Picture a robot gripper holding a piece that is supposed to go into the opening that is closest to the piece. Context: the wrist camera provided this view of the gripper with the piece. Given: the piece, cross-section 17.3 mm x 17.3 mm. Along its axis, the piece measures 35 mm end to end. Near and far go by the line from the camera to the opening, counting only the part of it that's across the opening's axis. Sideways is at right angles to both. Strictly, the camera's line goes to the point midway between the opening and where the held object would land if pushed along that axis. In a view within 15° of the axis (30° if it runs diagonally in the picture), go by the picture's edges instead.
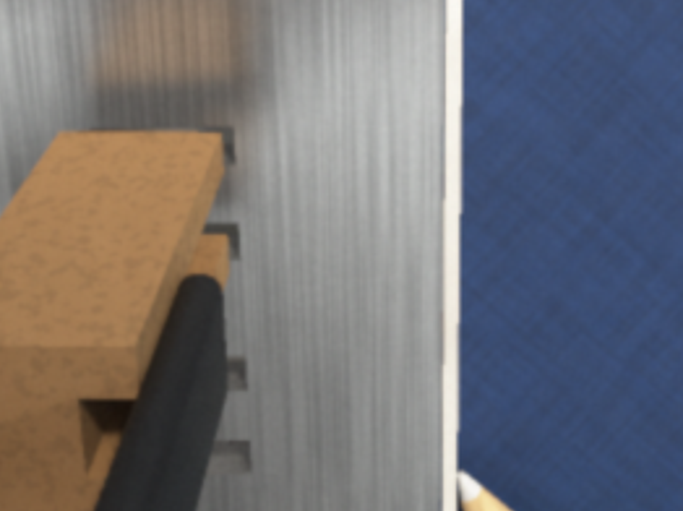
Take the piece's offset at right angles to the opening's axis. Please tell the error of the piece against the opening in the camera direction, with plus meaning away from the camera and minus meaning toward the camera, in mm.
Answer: -2.8 mm
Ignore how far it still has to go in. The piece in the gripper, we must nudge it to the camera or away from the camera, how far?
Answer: Away from the camera, 2.8 mm.
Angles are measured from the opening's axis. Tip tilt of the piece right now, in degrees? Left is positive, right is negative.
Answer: -4°
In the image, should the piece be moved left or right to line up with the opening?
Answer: Right
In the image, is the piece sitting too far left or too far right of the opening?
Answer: Left
